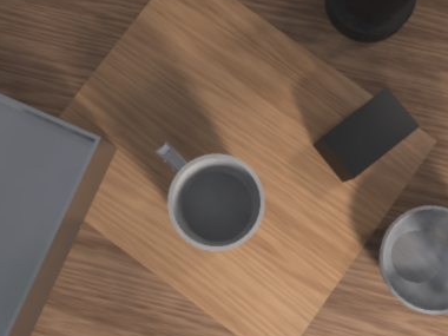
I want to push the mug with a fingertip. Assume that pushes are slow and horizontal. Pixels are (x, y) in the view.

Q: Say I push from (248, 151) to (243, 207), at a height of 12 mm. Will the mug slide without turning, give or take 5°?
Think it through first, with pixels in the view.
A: In the view, it goes mostly down.
The center of mass is at (212, 200).
The push's line passes right of the center of mass.
Pushing down, right of the center of mass, turns it clockwise.
Answer: No
